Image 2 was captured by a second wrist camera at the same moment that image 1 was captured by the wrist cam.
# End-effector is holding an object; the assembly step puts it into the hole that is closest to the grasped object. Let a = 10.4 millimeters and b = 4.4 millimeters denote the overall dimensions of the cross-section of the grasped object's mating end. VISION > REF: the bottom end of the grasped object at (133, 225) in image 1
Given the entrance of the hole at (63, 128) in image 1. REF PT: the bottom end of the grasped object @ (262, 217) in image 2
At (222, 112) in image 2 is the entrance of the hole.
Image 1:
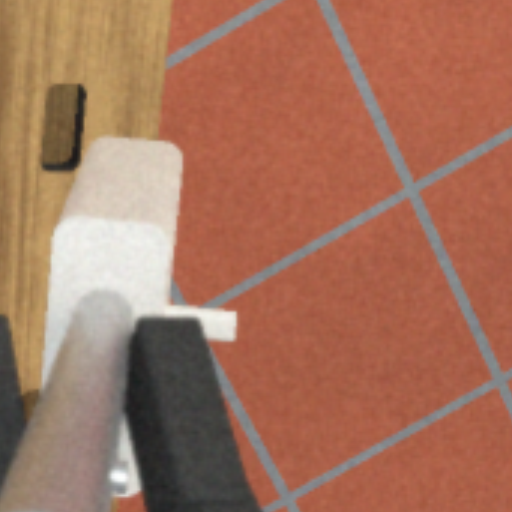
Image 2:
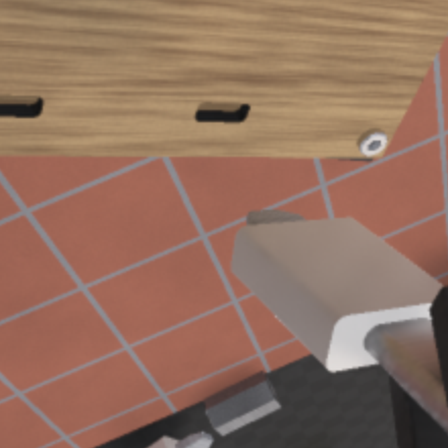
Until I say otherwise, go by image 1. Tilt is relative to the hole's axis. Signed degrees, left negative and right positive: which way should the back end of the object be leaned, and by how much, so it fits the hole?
+21°

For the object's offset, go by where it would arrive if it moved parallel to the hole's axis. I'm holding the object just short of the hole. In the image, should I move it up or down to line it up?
up

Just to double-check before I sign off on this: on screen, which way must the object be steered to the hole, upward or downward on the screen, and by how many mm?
Upward, 1.8 mm

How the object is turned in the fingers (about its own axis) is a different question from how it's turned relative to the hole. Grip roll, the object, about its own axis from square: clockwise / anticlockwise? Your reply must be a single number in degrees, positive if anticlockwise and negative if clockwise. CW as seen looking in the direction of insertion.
0

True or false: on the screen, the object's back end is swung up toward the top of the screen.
True

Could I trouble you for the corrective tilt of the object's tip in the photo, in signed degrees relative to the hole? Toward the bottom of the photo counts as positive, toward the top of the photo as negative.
-4°
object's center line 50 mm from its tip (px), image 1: (86, 413)
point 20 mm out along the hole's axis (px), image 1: (115, 185)
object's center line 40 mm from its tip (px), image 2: (402, 338)
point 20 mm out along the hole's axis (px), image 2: (257, 188)
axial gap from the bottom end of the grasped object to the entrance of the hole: 27.0 mm
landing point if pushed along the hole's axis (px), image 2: (214, 111)
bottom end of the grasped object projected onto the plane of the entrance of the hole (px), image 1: (60, 143)
